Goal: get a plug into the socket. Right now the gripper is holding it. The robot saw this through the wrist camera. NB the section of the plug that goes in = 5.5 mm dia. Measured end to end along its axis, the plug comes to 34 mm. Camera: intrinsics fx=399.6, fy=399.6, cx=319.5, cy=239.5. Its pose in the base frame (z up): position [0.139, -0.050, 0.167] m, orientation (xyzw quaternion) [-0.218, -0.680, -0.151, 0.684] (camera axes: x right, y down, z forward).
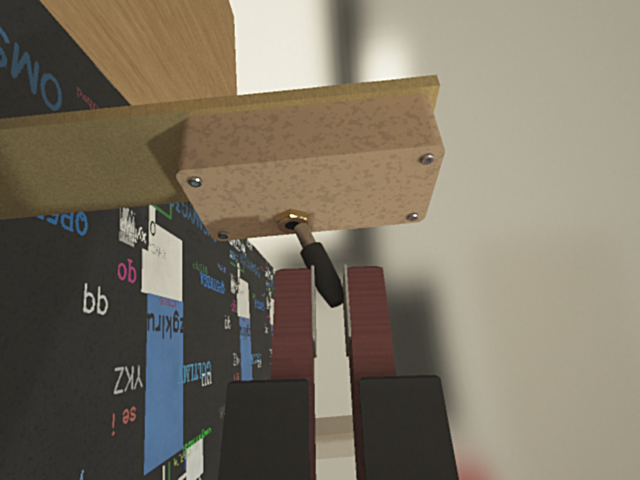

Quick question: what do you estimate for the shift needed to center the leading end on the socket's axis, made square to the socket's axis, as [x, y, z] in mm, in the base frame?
[-1.6, 2.7, -3.0]
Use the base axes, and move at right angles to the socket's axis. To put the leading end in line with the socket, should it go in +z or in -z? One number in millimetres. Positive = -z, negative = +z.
+3.0
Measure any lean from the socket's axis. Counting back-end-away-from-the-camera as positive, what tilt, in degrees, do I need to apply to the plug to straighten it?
2 degrees
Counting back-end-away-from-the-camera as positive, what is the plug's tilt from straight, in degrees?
-2 degrees
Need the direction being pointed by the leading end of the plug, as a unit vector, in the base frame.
[-0.83, -0.46, -0.33]
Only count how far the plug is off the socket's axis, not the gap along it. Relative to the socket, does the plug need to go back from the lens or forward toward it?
Back from the lens, 3.4 mm.
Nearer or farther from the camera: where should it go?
farther
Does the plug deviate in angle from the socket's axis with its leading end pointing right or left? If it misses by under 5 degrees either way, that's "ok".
left
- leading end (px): x=300, y=226
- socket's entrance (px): x=292, y=225
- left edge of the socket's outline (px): x=284, y=225
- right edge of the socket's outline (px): x=301, y=225
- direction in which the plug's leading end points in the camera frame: [-0.40, -0.78, 0.49]
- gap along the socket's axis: 2.6 mm
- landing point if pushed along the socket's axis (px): x=299, y=220
